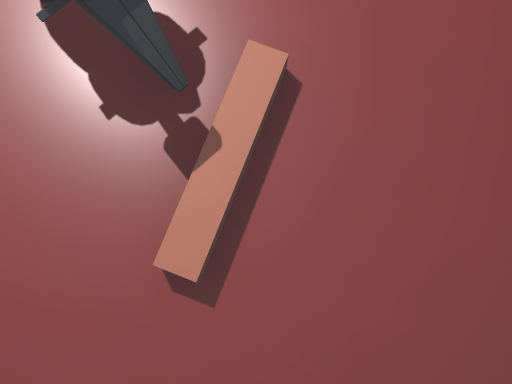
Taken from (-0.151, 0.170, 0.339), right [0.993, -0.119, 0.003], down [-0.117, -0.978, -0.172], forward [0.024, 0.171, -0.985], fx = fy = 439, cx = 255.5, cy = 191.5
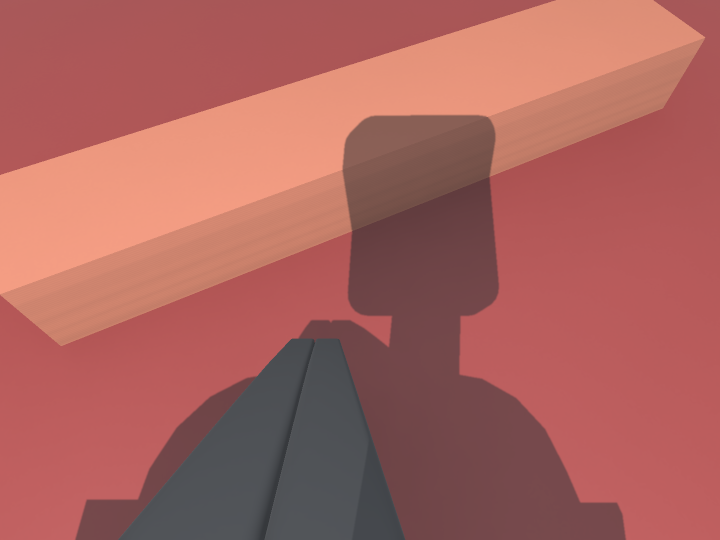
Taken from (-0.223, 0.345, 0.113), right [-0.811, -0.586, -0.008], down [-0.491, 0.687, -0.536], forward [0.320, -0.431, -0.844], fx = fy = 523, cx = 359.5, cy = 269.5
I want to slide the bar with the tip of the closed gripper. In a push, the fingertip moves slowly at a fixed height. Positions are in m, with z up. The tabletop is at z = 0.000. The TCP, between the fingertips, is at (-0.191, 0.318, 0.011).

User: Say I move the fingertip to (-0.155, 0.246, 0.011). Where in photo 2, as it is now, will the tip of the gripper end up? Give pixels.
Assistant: (372, 110)

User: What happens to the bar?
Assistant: It slides, and turns clockwise by about 15° (seen from above).

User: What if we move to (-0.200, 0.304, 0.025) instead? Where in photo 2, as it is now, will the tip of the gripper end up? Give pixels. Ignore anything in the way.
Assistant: (391, 313)

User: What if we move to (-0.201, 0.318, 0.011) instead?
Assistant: (354, 402)

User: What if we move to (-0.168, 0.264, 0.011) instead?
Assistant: (374, 166)

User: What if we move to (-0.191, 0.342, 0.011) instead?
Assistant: (237, 470)
